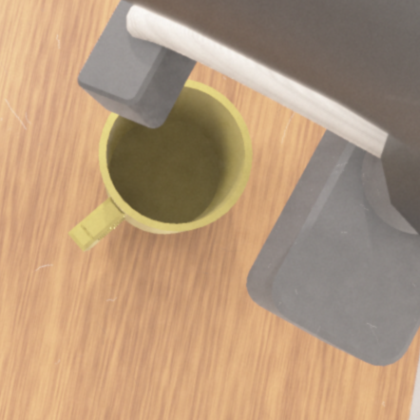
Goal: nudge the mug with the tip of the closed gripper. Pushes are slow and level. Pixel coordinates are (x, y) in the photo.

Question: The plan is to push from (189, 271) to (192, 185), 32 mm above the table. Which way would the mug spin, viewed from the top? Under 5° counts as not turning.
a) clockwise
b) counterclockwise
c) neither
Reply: b
